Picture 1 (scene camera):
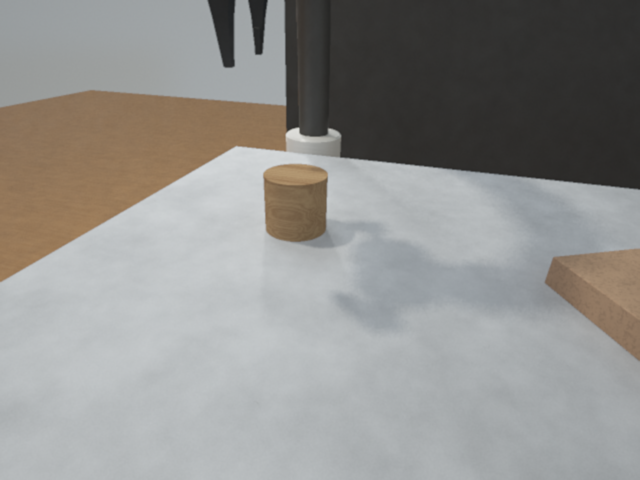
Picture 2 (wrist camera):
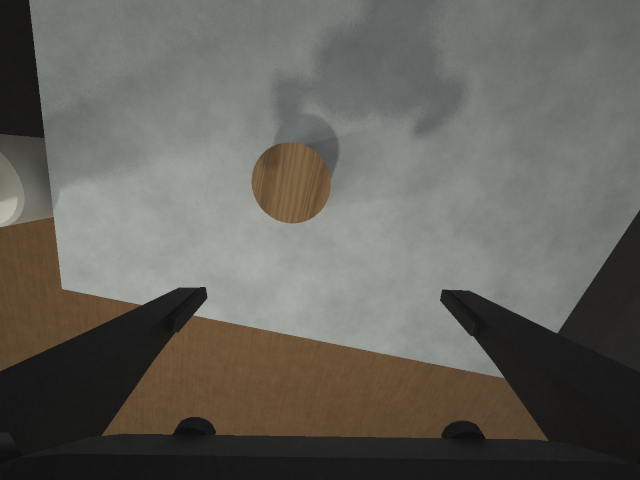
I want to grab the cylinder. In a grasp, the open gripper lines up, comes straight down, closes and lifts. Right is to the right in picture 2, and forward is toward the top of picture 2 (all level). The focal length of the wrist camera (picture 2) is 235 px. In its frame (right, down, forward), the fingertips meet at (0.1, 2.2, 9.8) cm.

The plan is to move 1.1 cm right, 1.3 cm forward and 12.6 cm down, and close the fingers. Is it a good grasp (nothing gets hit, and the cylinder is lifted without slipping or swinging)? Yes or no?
No
